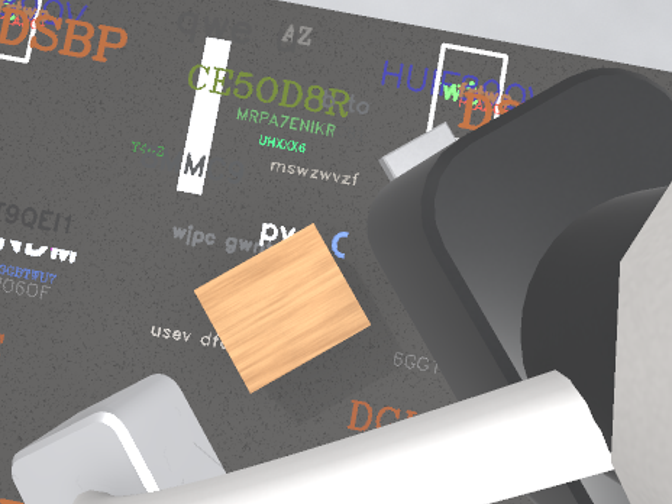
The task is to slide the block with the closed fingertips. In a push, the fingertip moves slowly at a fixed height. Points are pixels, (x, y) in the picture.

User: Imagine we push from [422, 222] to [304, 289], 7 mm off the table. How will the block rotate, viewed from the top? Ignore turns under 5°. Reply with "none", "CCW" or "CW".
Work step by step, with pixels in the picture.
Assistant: In the picture, it goes mostly left.
The center of mass is at [281, 304].
The push's line passes through the center of mass.
Pushing left, through the center of mass, slides it with almost no turn.
Answer: none
